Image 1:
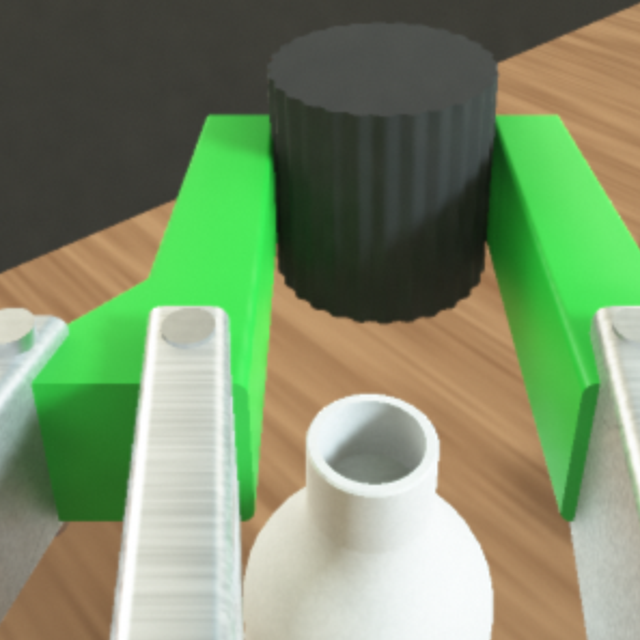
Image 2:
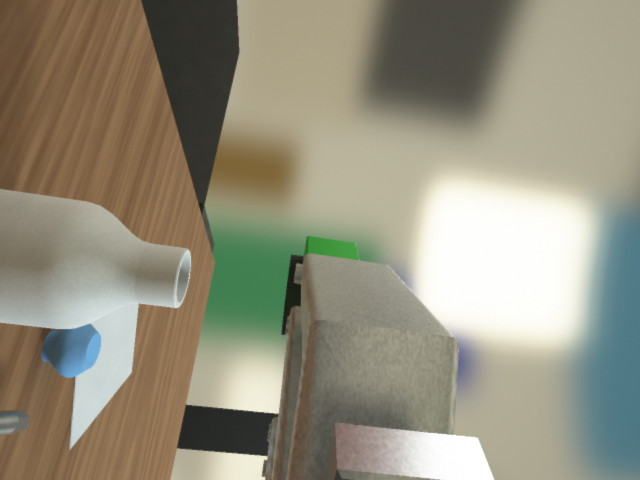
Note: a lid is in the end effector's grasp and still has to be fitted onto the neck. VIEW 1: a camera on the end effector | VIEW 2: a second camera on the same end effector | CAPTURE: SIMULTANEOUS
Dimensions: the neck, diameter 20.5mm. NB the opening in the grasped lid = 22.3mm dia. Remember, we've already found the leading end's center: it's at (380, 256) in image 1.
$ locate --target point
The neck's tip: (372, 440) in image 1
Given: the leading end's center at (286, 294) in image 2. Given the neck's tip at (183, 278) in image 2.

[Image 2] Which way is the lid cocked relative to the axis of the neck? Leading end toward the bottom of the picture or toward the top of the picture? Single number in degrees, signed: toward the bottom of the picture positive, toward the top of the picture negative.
1
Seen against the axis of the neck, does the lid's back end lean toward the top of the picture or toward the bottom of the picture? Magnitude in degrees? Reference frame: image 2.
1° up
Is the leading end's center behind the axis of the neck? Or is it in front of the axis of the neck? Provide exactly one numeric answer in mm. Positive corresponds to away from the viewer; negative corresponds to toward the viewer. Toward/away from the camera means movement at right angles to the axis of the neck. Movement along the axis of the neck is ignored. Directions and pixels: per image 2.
-1.1
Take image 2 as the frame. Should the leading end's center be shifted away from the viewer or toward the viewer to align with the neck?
Away
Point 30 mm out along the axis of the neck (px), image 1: (377, 283)
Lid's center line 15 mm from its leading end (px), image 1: (381, 160)
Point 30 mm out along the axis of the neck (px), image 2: (270, 289)
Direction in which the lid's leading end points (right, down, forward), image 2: [-0.99, -0.12, -0.10]
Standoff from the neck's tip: 35.6 mm
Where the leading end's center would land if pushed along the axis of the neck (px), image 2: (182, 280)
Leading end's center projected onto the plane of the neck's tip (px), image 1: (373, 447)
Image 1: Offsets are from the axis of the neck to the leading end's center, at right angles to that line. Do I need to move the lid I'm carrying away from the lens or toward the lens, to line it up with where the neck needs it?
I need to move it away from the lens.
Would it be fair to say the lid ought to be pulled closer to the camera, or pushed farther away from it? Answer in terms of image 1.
pushed
